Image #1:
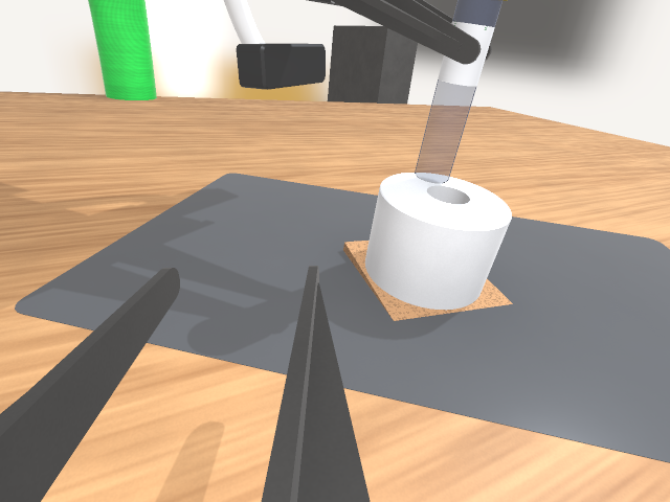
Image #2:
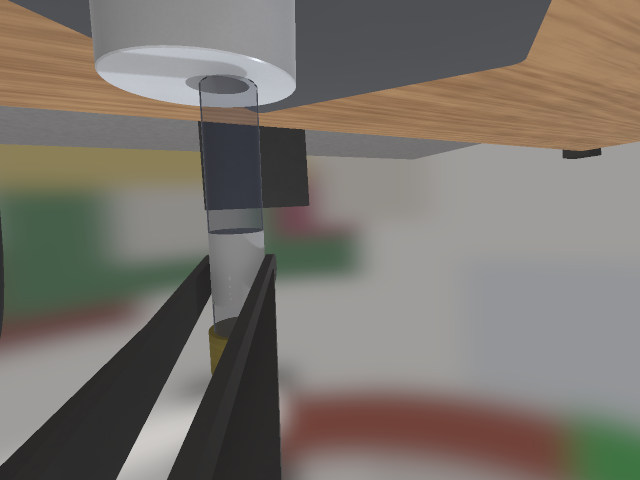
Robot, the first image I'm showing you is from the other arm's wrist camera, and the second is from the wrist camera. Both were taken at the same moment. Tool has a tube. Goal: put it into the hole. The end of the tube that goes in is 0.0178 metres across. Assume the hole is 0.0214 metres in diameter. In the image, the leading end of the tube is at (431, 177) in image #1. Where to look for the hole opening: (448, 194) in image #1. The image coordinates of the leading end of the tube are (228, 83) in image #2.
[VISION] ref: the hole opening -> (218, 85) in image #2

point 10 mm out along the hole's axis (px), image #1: (454, 175)
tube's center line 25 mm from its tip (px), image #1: (444, 129)
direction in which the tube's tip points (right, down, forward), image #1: [-0.13, 0.85, 0.52]
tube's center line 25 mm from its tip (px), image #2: (232, 164)
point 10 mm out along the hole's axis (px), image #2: (219, 115)
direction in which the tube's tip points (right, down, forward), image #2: [-0.02, -0.99, -0.13]
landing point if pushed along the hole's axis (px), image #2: (228, 72)
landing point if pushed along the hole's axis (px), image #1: (429, 182)
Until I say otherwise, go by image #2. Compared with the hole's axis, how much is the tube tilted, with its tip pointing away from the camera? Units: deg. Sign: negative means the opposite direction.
0
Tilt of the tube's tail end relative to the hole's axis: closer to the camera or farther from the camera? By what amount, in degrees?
0 degrees
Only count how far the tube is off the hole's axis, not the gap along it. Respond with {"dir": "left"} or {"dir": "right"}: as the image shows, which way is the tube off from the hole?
{"dir": "right"}
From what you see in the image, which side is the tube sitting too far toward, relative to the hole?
The right
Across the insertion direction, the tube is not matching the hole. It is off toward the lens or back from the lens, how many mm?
Toward the lens, 14.2 mm.
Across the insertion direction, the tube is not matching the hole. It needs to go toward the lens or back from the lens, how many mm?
Back from the lens, 14.2 mm.
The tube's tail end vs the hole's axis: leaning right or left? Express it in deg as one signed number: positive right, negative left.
1
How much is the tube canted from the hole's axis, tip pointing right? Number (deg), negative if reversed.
-1
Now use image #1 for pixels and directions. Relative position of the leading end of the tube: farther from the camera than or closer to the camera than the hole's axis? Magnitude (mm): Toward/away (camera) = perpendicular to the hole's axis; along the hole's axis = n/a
10.1 mm farther
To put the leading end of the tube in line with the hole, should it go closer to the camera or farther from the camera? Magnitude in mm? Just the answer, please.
10.1 mm closer
